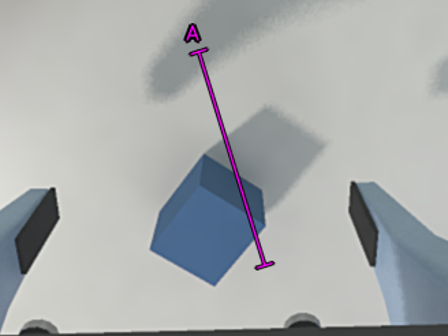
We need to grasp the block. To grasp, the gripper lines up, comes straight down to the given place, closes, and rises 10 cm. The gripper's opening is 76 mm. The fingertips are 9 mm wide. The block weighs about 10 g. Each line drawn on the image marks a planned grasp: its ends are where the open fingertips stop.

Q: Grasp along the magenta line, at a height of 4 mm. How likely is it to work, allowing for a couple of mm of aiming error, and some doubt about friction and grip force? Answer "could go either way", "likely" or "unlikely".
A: unlikely
